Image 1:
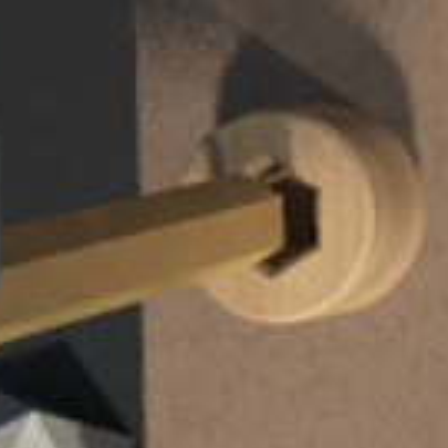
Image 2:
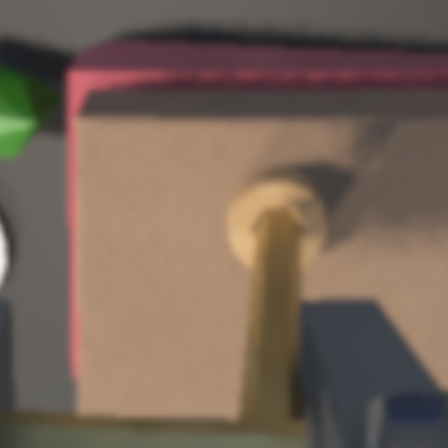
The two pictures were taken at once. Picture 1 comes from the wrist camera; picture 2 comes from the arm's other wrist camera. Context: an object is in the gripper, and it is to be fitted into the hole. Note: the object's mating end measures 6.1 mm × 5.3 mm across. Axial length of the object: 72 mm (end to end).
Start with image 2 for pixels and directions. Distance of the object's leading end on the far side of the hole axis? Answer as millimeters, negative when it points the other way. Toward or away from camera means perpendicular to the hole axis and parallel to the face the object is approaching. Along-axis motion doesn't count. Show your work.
Image 2: tip at (279, 228), hole at (279, 229)
Image 1: tip at (246, 220), hole at (270, 215)
Let g be the gap along the axis, d the offset away from image 2's camera, and s the offset to the right in image 2
s ≈ 0.0 mm
In image 2 it looks -0.1 mm out along the axis: 0.3 g + 0.95 d = -0.1
In image 1 it looks 1.5 mm out along the axis: 0.43 g - 0.9 d + 0.06 s = 1.5
Solving: g = 2.0 mm, d = -0.7 mm
Answer: -0.7
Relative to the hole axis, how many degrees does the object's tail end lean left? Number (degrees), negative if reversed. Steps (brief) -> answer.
Tip at (279, 228)
50 mm back along its center line: (273, 372)
If it were straight, that would be at (304, 372)
The difference has a component of 30.7 px left
At about 10.06 px/mm, that's 30.7 / 10.06 = 3.1 mm
Its tail end leans asin(3.1 / 50) = 4° that way, so its tip points right
Answer: 4
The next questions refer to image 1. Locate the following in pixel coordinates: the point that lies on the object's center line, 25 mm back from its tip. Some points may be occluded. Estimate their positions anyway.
(52, 272)
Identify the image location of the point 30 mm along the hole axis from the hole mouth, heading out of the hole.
(34, 245)
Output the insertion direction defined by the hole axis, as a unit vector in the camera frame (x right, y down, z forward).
[0.57, -0.07, 0.82]
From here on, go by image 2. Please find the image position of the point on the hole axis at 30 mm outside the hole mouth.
(292, 304)
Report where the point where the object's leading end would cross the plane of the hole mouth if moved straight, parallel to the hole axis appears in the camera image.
(278, 224)
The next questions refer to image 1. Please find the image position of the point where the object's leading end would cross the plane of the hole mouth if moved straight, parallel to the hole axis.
(259, 218)
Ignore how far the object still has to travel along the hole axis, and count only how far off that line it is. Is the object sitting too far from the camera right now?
Yes
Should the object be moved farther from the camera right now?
No
